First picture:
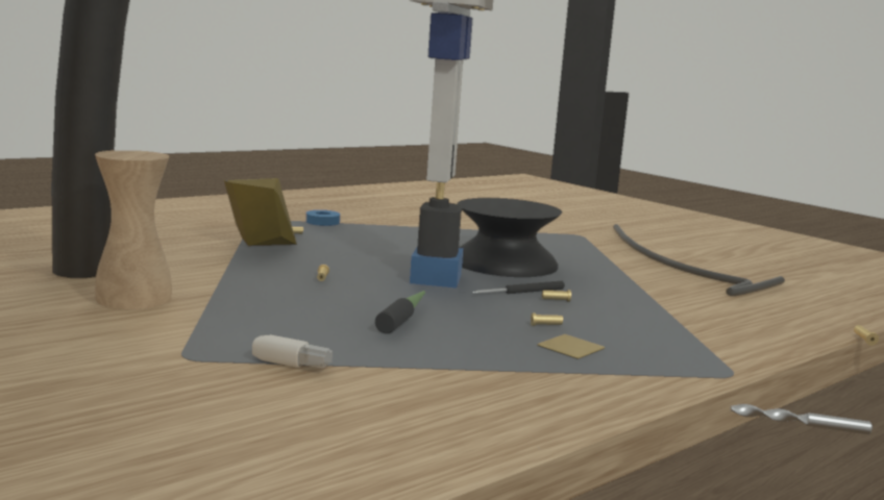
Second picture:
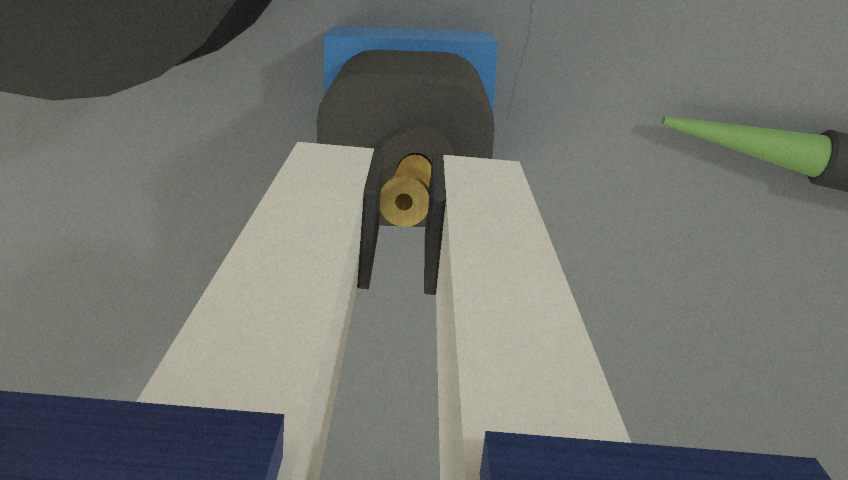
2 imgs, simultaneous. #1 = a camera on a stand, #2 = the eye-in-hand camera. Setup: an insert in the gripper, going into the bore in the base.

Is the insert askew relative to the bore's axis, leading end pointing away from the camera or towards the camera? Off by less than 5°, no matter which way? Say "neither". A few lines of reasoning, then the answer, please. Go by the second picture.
If it were straight, the insert would be seen about 16° from end-on
It's seen about 16° from end-on
Its tail end leans 16 - 16 = 0°
Final answer: neither
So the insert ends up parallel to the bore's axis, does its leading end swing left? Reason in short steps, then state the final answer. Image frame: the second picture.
Leading end at (415, 171)
20 mm back along its center line: (404, 201)
If it were straight, that would be at (413, 203)
The difference has a component of 9.3 px left
At about 5.94 px/mm, that's 9.3 / 5.94 = 1.6 mm
Its tail end leans asin(1.6 / 20) = 5° that way, so its leading end points right
Final answer: yes
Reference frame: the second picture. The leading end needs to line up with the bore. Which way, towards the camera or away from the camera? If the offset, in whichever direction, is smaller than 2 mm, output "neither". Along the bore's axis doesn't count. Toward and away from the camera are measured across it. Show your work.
The second picture: leading end at (415, 171), bore at (415, 170)
The first picture: leading end at (439, 198), bore at (439, 198)
Let g be the gap along the axis, d the offset away from the second picture's camera, and s the offset to the right in the second picture
s ≈ -0.1 mm
In the second picture it looks 0.2 mm out along the axis: 0.27 g + 0.96 d = 0.2
In the first picture it looks 0.4 mm out along the axis: 0.98 g + 0.02 d - 0.18 s = 0.4
Solving: g = 0.4 mm, d = 0.1 mm
Final answer: neither
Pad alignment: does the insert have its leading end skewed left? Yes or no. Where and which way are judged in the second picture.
no
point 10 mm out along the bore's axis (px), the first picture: (440, 185)
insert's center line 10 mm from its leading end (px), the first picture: (440, 185)
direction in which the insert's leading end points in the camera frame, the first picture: [-0.09, 0.98, 0.16]
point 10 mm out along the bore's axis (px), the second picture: (414, 185)
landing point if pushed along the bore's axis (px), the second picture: (415, 170)
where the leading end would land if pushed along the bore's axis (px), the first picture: (439, 198)
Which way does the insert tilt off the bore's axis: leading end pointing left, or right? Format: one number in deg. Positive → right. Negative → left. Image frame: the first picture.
-1
